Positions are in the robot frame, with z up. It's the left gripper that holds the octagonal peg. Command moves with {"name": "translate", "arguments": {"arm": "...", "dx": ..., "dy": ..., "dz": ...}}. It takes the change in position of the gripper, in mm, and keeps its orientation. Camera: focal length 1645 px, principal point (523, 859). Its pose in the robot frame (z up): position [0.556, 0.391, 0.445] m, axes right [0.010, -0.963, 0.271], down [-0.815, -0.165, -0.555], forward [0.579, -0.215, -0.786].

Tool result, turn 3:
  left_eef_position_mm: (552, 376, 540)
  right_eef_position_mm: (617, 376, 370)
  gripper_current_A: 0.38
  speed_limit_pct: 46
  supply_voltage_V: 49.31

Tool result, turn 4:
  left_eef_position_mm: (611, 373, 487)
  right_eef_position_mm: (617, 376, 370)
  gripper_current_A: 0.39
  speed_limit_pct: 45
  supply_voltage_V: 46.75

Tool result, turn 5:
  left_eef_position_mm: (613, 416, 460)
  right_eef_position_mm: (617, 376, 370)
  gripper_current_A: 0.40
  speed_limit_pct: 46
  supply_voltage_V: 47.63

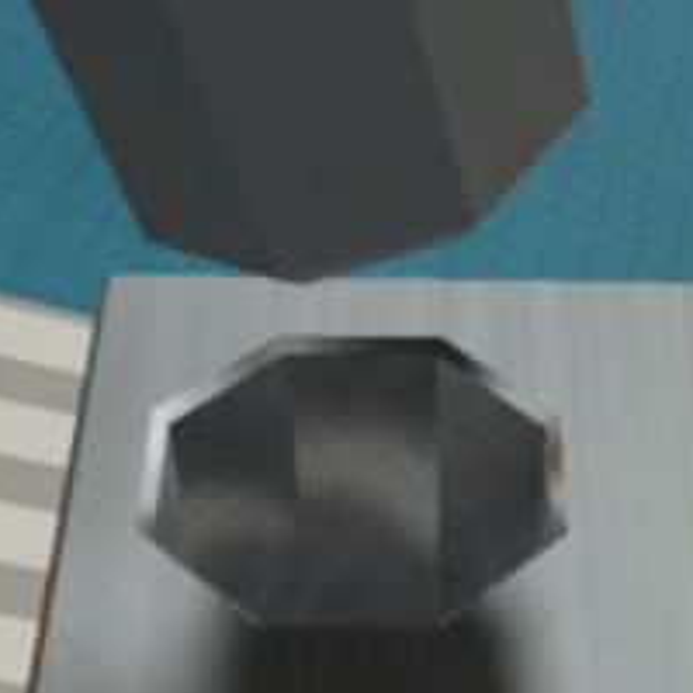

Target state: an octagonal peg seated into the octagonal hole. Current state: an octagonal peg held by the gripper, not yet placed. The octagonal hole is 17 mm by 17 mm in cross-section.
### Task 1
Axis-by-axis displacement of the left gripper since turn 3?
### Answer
(61, 40, -80)
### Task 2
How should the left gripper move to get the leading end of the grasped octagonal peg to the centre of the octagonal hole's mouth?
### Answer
{"name": "translate", "arguments": {"arm": "left", "dx": -3, "dy": -2, "dz": -13}}
